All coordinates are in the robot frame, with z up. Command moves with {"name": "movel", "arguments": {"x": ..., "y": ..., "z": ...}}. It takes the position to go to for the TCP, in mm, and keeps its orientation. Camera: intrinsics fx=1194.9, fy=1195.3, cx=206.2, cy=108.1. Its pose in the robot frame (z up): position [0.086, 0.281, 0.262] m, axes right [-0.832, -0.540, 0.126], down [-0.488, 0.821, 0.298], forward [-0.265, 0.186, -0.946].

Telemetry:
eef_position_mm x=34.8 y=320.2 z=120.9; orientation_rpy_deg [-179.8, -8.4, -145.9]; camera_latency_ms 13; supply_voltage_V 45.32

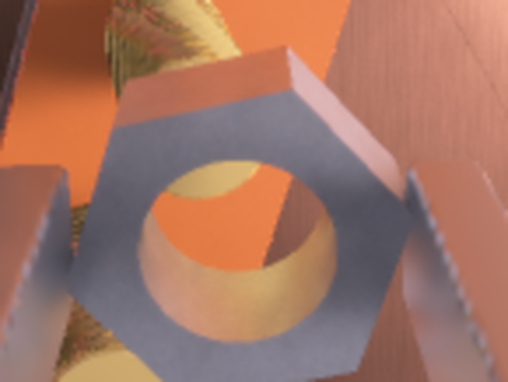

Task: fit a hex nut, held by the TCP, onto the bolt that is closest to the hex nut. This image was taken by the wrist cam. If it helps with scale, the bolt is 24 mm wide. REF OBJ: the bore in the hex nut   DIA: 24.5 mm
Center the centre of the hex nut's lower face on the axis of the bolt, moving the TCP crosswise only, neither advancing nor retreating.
{"name": "movel", "arguments": {"x": 38.5, "y": 319.6, "z": 120.9}}
